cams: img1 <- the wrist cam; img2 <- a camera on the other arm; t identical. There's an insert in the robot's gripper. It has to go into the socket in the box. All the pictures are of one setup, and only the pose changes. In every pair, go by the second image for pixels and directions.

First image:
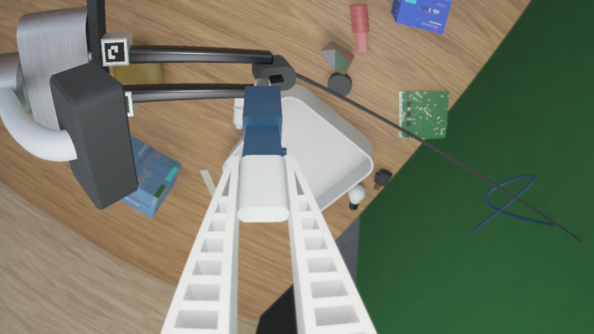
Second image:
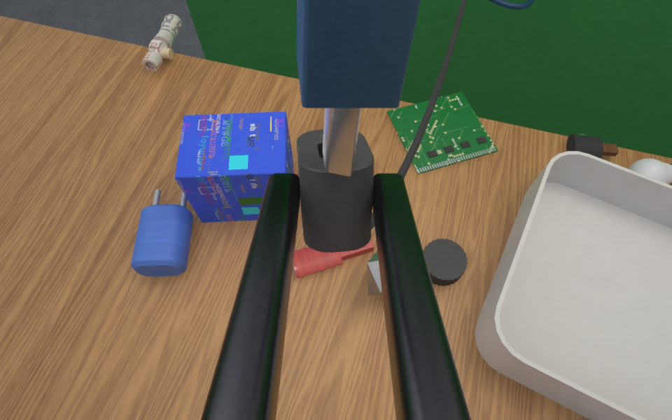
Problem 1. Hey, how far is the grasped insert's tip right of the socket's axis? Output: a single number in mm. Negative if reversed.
1.2
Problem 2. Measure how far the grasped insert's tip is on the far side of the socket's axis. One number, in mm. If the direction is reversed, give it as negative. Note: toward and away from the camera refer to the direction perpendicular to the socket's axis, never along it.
-8.7
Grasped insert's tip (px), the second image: [336, 160]
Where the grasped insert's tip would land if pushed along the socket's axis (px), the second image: [336, 167]

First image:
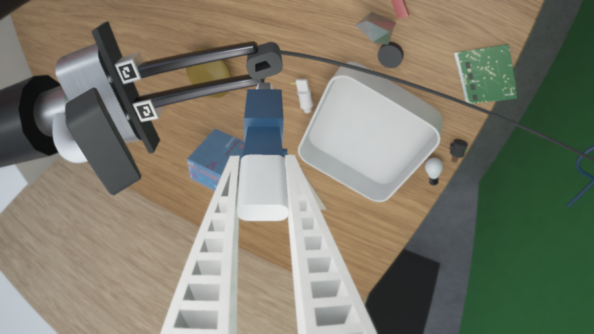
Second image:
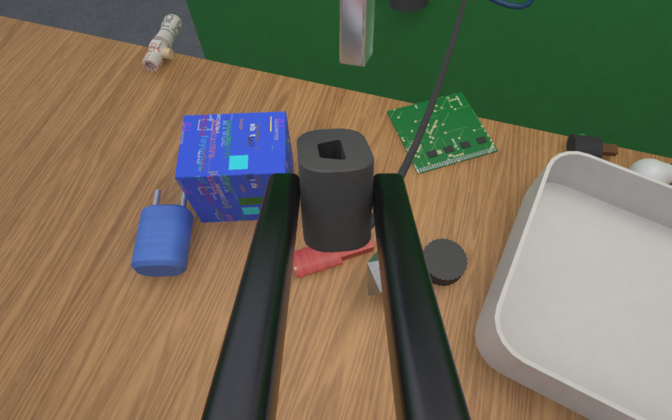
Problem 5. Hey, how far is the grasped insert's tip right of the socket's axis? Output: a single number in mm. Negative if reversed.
5.4
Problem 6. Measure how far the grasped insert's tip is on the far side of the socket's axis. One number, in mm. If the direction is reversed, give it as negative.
0.7
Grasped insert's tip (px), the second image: [355, 59]
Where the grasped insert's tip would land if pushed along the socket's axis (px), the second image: [354, 148]

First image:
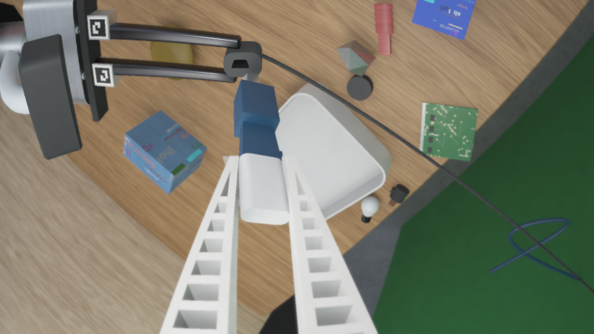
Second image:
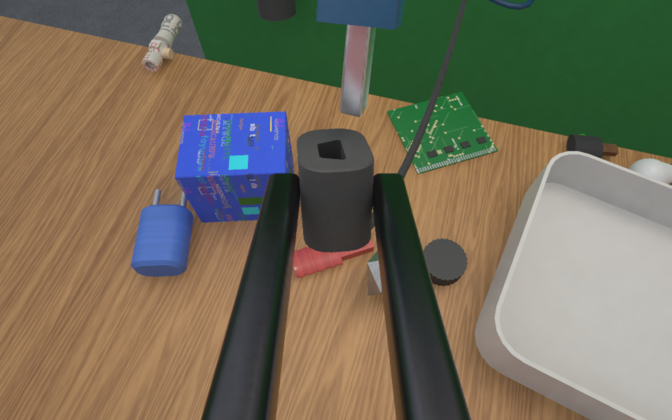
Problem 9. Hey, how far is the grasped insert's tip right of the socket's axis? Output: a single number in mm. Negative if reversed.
5.1
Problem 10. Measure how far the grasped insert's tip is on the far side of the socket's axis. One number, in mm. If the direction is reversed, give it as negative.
8.0
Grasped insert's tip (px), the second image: [352, 110]
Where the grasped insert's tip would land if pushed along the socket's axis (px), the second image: [352, 136]

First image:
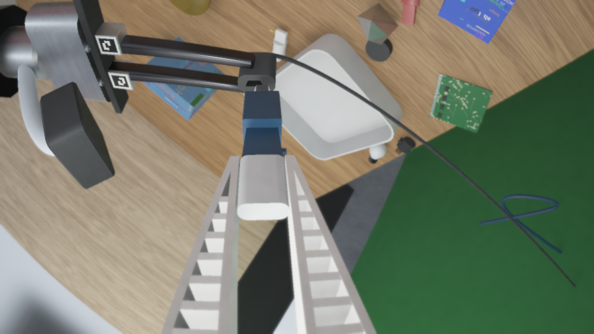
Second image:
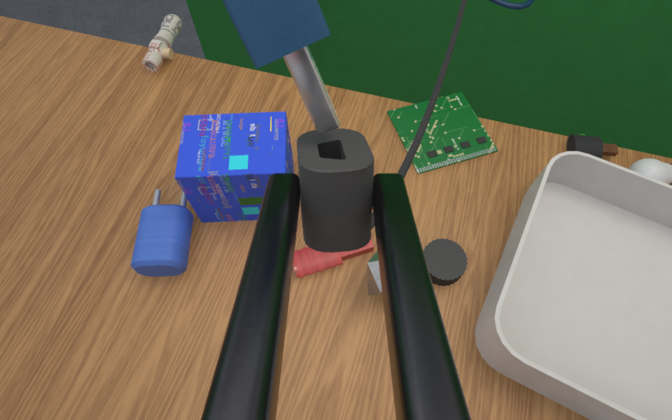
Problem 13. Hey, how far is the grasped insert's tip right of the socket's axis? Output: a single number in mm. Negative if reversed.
-0.5
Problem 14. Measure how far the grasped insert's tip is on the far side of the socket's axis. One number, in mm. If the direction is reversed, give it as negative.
5.2
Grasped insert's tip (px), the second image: [328, 124]
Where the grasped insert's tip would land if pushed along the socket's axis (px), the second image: [328, 140]

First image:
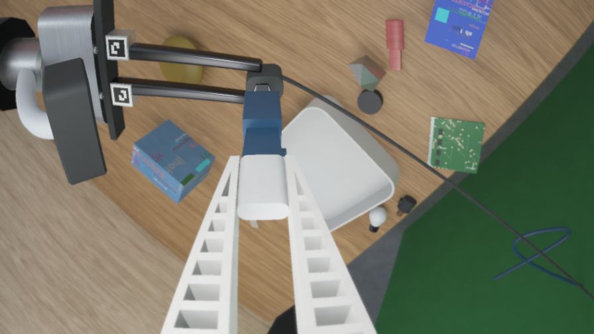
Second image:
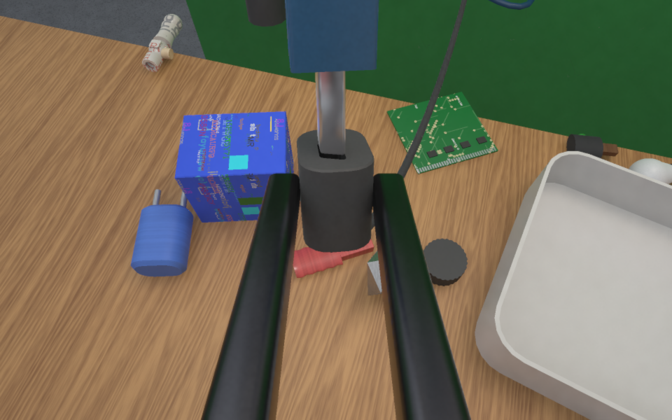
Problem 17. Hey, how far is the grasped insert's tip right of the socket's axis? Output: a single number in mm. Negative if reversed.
0.0
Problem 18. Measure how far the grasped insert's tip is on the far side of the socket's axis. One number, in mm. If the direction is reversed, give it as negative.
0.0
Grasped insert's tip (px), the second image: [330, 146]
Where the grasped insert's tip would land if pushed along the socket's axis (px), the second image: [330, 149]

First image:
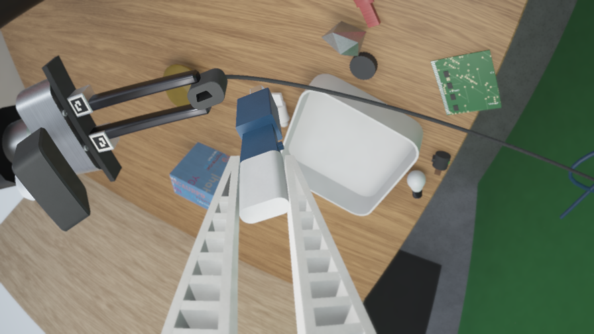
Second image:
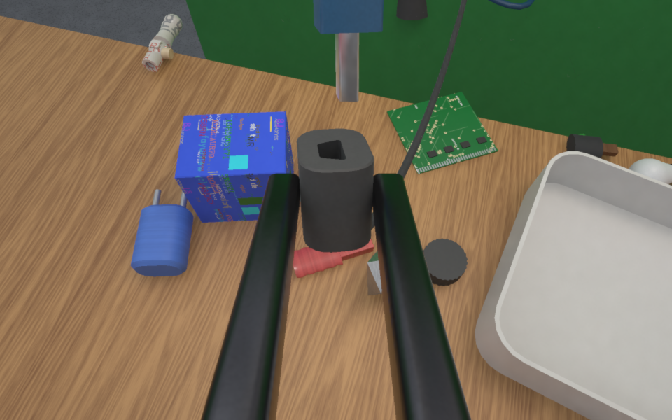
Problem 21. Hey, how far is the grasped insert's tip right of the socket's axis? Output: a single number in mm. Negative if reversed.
4.1
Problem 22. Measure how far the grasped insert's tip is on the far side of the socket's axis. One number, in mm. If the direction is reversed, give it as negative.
33.9
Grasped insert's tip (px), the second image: [346, 97]
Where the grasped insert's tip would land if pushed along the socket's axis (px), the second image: [346, 101]
